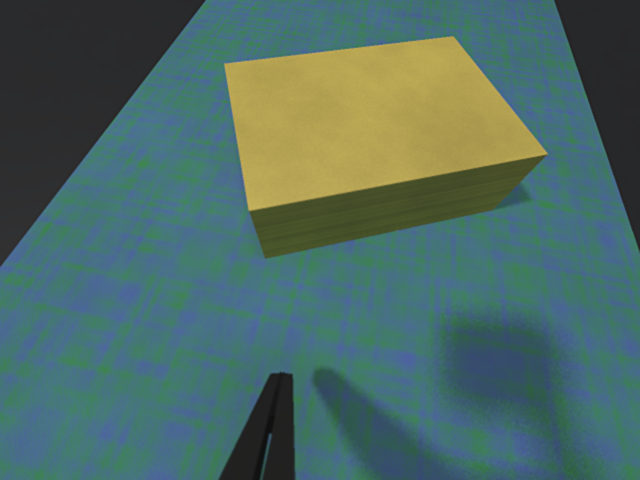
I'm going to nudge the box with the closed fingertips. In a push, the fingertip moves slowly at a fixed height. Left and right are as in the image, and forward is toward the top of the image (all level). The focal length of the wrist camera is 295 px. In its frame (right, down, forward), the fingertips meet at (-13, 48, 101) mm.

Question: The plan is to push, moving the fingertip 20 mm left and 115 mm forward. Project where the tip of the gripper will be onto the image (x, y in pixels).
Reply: (257, 136)

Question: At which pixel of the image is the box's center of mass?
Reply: (365, 140)

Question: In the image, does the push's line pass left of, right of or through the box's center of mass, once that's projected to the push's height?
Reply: Left of it

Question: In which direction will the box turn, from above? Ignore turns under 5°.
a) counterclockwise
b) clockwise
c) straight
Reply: b

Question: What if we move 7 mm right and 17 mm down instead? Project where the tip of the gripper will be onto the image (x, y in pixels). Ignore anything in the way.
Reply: (302, 381)

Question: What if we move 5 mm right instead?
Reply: (297, 379)

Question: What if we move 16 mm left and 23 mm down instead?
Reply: (248, 381)
